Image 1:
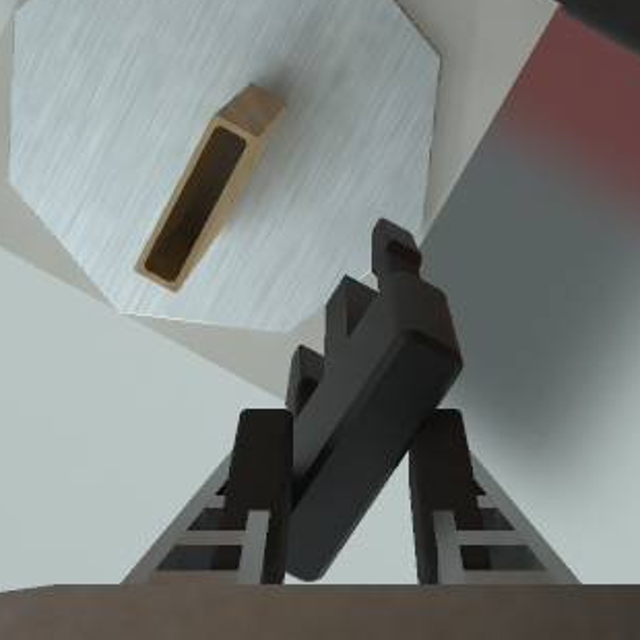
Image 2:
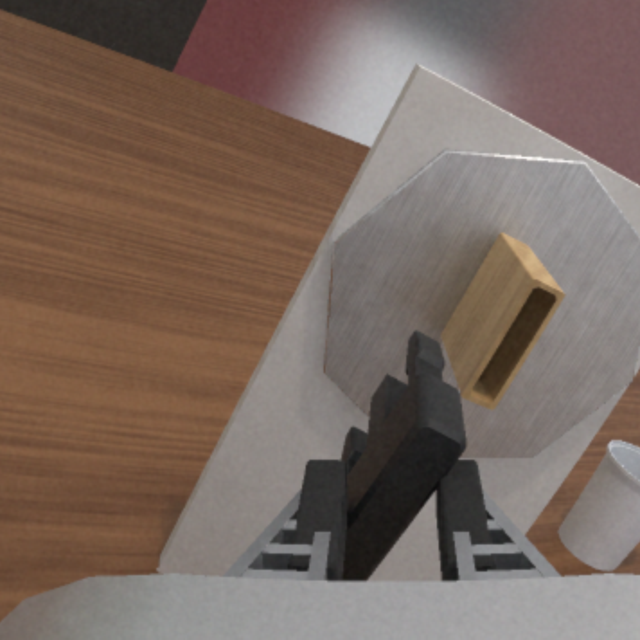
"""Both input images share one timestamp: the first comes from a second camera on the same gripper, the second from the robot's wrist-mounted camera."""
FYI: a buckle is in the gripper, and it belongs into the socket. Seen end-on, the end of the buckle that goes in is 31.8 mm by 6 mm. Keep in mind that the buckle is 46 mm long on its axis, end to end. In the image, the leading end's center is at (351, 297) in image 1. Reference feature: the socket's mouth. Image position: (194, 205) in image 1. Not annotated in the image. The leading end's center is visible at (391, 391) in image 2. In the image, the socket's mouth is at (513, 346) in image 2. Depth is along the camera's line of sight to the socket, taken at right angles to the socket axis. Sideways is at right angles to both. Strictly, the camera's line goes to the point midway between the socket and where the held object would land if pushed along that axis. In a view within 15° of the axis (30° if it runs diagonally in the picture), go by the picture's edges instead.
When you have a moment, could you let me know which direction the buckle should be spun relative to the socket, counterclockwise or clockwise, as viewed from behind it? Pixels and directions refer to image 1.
Counterclockwise
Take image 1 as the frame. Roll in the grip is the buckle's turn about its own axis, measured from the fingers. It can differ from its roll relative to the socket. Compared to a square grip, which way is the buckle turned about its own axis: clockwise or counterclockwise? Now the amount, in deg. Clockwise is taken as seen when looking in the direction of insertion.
31 degrees clockwise
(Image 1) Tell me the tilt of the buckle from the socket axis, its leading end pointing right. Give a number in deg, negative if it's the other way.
-7
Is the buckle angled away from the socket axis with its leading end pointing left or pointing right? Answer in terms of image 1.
Left
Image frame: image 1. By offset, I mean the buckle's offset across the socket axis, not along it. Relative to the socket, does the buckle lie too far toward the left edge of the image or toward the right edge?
It lies too far toward the right edge.
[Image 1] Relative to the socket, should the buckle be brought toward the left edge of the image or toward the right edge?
It should be brought toward the left edge.
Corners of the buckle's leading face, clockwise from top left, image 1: (380, 216), (413, 234), (322, 375), (290, 358)
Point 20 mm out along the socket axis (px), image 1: (166, 238)
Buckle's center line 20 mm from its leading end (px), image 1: (353, 357)
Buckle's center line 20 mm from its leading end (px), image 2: (389, 437)
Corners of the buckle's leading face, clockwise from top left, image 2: (415, 329), (440, 343), (369, 449), (344, 436)
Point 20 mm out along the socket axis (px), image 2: (533, 384)
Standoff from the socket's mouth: 29.6 mm
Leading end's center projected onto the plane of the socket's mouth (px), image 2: (380, 331)
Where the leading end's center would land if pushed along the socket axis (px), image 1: (365, 239)
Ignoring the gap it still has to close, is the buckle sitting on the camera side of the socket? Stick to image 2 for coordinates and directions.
Yes
